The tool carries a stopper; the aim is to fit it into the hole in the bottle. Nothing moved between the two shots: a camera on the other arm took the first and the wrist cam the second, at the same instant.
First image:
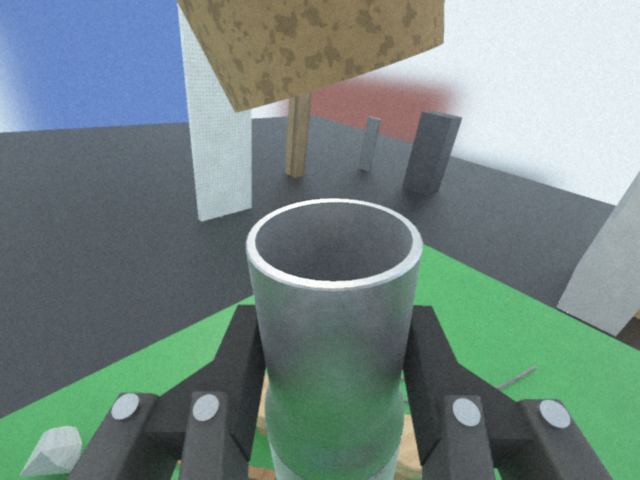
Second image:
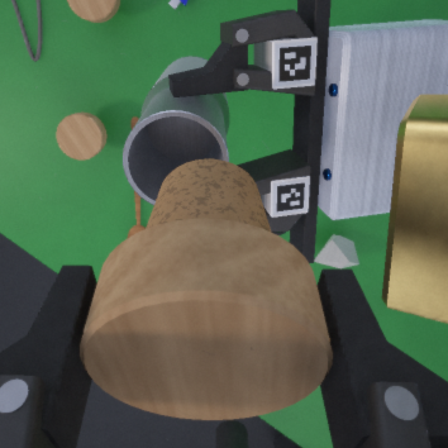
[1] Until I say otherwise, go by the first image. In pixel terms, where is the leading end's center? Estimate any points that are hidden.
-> [333, 78]

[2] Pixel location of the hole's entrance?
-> [333, 233]

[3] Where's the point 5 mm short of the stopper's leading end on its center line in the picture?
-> [322, 34]

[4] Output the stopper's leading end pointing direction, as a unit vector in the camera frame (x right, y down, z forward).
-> [0.28, 0.84, 0.46]

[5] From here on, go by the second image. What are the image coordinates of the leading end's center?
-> [209, 199]

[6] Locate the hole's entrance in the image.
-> [175, 163]

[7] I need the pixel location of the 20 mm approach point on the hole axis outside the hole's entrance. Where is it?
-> [170, 187]

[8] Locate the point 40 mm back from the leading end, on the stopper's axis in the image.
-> [205, 336]

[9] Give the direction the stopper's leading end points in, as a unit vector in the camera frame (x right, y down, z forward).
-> [0.03, -0.63, 0.78]

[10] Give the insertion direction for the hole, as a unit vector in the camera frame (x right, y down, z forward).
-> [0.02, -0.41, 0.91]

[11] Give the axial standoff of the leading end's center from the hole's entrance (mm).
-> 29.7 mm

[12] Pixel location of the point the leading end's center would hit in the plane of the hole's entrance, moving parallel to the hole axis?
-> [209, 161]

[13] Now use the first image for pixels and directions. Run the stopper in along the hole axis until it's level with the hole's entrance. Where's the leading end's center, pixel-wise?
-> [333, 264]

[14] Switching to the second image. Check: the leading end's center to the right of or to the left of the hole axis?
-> right

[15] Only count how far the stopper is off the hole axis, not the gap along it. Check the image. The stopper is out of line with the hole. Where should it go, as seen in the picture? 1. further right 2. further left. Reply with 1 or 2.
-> 2

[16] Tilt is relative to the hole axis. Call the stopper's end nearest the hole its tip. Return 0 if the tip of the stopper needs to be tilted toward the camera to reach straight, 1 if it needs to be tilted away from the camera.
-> 1

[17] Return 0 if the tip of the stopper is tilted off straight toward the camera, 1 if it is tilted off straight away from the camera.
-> 0

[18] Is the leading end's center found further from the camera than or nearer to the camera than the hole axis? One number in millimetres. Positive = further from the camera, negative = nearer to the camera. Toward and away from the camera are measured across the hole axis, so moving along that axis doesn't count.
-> -2.1

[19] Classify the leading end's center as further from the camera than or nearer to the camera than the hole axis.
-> nearer

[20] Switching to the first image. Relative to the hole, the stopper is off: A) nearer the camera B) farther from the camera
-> A

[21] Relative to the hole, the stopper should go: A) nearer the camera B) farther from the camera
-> B
